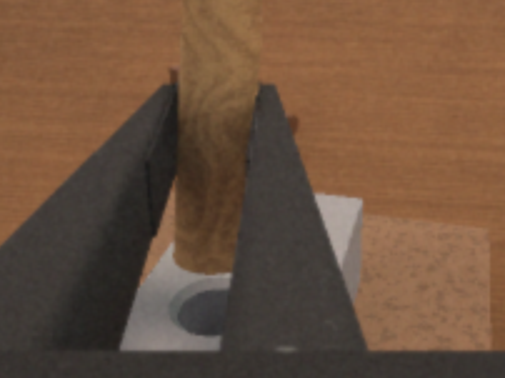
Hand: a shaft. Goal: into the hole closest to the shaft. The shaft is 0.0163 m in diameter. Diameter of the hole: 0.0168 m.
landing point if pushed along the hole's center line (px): (213,310)
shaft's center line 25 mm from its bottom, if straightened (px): (207,150)
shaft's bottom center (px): (211,256)
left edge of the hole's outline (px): (177,308)
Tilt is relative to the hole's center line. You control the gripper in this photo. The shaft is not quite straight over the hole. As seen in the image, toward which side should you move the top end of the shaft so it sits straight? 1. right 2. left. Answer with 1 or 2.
2
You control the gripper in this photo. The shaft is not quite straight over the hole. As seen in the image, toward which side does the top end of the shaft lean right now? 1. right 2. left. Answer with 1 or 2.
1
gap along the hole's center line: 14 mm
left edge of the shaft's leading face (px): (173,256)
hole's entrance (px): (215,304)
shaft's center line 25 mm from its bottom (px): (216,144)
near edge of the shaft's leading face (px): (212,274)
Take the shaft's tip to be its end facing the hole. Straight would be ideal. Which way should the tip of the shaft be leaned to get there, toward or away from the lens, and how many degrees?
Away from the lens, 7°
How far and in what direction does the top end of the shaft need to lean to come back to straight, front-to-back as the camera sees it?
7° toward the camera
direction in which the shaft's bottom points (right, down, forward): [-0.06, 0.98, 0.17]
